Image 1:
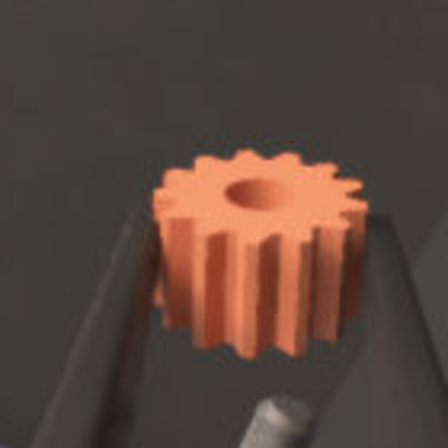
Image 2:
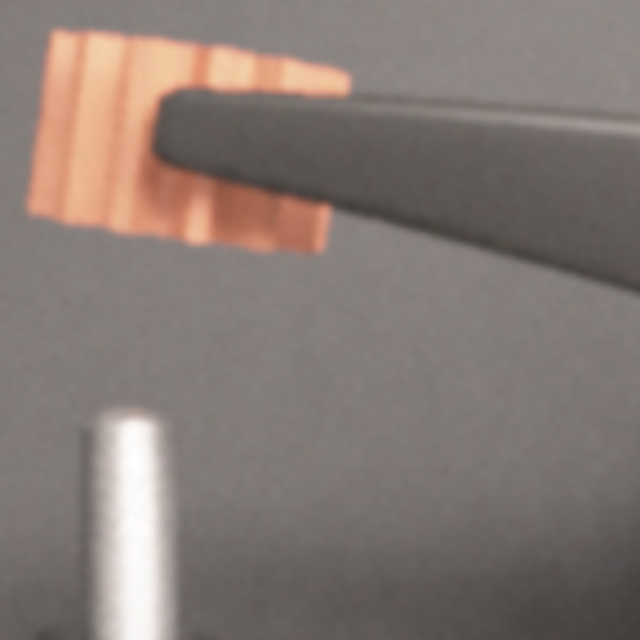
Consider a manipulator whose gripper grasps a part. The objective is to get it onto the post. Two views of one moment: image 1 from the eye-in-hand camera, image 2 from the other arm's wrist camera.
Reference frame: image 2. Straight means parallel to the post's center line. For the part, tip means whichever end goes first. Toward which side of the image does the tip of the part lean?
Left
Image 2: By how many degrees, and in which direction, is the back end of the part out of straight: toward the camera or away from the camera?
19°, toward the camera
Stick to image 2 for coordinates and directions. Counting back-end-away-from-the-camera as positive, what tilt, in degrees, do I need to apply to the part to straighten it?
19 degrees
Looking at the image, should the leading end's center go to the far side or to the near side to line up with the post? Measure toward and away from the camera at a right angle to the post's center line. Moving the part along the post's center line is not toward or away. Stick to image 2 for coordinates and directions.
Far side
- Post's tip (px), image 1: (292, 408)
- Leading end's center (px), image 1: (257, 301)
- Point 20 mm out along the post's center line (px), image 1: (346, 288)
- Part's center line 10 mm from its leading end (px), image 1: (259, 235)
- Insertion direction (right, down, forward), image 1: [-0.36, 0.89, 0.27]
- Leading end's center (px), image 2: (174, 229)
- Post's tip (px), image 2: (127, 415)
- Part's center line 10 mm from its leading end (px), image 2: (190, 120)
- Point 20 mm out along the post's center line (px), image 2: (127, 213)
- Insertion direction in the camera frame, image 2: [0.00, 1.00, -0.08]
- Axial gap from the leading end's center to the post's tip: 15.3 mm
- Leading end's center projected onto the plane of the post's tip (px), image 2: (176, 396)
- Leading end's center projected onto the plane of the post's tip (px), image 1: (217, 395)
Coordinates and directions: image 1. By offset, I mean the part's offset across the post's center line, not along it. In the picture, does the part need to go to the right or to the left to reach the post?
It needs to go to the right.
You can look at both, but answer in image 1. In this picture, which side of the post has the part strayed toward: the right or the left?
It has strayed toward the left.
